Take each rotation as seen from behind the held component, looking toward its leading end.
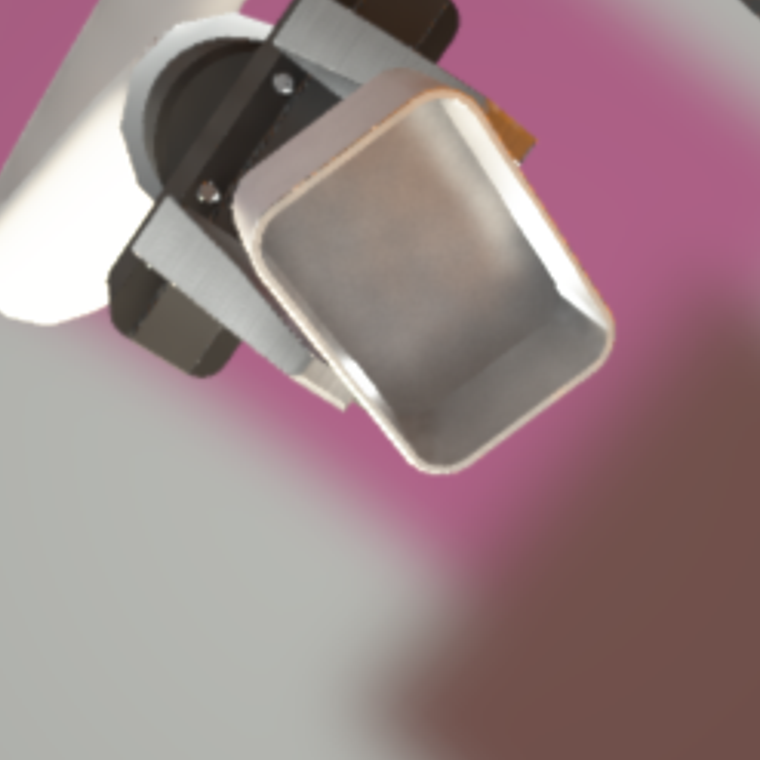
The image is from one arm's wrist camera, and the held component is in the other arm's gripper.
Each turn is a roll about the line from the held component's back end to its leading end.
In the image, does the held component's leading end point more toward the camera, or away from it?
toward
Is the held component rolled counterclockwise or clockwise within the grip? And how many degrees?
counterclockwise, 17 degrees
